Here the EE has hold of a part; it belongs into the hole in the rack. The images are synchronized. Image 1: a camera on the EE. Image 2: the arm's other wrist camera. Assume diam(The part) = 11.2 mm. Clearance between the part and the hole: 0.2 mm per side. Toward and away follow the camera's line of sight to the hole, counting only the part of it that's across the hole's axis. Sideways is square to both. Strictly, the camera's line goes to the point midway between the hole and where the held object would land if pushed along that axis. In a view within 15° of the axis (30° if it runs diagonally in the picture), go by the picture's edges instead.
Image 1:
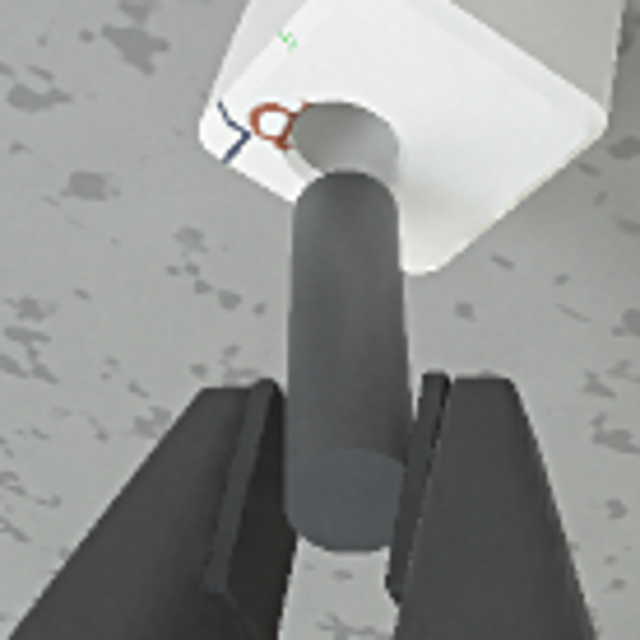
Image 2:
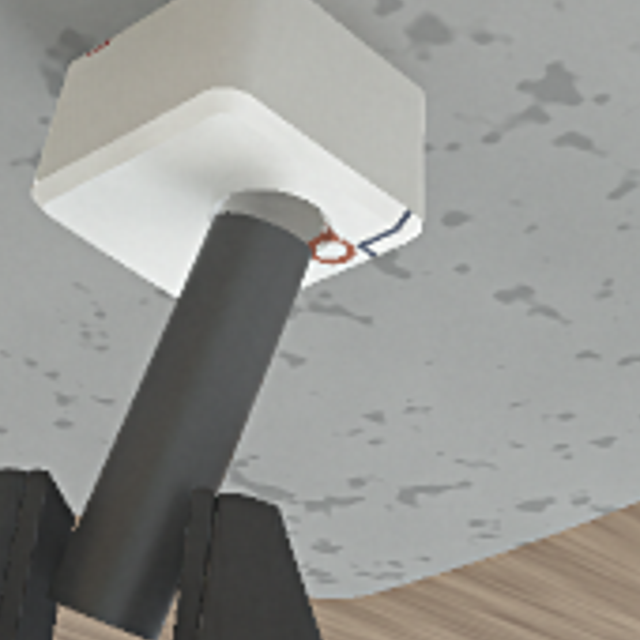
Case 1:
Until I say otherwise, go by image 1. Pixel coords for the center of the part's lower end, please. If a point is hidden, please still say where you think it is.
x=345, y=217
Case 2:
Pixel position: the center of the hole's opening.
x=342, y=149
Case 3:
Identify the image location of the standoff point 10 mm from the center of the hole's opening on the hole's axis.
x=322, y=219
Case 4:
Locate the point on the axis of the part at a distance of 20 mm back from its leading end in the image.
x=347, y=326
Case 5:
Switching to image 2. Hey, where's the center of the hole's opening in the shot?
x=270, y=226
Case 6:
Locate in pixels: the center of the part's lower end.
x=262, y=237
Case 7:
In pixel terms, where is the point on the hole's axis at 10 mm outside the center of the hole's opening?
x=261, y=299
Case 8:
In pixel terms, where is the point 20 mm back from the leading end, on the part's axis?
x=193, y=402
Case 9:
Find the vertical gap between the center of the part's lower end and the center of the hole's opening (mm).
5.0
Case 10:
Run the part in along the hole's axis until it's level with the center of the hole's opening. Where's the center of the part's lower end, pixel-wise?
x=267, y=200
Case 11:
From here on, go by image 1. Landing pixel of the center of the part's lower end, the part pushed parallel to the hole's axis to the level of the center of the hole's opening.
x=355, y=183
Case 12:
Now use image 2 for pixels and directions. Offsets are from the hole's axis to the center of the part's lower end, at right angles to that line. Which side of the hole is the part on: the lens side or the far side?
the lens side
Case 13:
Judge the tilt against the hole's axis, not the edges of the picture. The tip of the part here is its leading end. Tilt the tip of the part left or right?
Left
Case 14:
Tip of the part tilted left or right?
Right
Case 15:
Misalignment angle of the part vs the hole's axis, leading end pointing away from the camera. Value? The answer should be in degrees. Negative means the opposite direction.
-16
